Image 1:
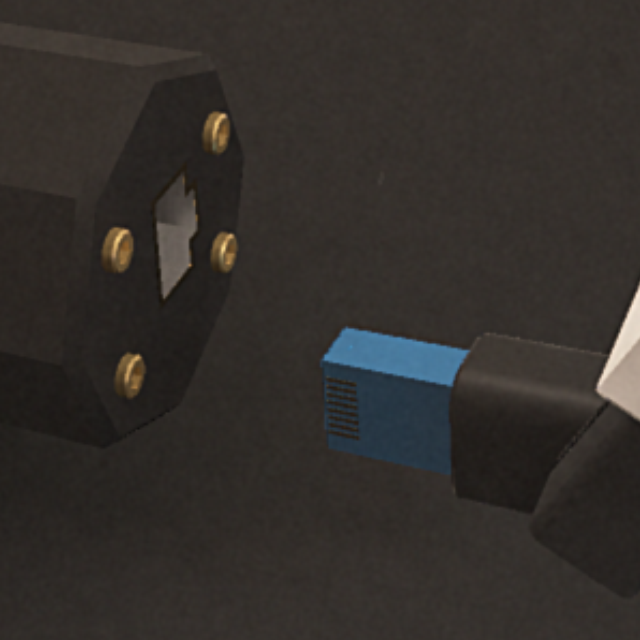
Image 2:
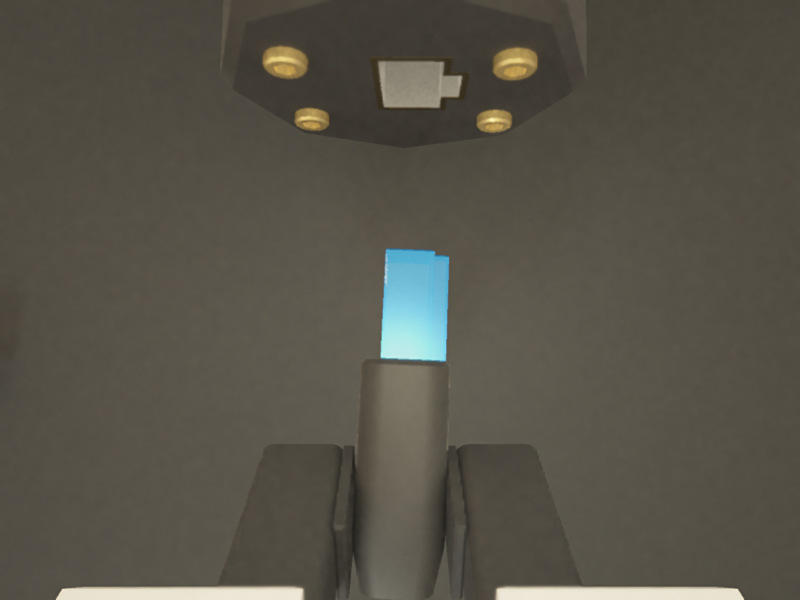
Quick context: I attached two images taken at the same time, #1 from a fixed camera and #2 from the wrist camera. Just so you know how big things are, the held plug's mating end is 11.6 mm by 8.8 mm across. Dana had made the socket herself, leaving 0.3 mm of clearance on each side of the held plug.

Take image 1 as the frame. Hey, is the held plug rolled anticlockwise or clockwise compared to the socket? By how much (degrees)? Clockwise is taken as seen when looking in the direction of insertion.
Clockwise, 1.5 degrees
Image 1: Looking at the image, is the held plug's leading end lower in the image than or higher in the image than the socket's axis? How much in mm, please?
Lower, 12 mm
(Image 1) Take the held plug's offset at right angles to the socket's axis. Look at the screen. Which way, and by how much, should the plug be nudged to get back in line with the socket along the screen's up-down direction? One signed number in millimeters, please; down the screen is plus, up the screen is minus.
-12 mm
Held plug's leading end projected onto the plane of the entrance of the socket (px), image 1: (182, 353)
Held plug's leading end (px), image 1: (334, 387)
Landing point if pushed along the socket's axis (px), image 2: (411, 133)
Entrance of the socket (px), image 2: (411, 86)
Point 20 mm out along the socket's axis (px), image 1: (347, 270)
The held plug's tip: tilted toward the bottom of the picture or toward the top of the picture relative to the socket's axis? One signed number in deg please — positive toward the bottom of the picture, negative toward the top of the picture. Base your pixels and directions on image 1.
1.2
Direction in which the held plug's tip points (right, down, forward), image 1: [-0.88, -0.15, 0.46]
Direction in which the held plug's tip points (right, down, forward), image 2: [0.04, -0.99, 0.11]
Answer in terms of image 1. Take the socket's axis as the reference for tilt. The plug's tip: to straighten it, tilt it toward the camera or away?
Toward, by 2.5°.
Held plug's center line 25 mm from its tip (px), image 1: (561, 433)
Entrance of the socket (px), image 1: (172, 235)
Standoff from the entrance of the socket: 18 mm
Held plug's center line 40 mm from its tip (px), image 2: (397, 543)
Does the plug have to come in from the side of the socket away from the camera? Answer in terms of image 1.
Yes
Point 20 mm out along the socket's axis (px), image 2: (408, 252)
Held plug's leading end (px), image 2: (409, 256)
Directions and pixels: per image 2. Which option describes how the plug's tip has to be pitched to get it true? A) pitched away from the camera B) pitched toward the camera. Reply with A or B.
B
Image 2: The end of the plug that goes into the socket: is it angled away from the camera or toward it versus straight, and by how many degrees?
Away from the camera, 2.5°
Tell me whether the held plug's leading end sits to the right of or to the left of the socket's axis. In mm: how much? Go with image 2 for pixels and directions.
0 mm
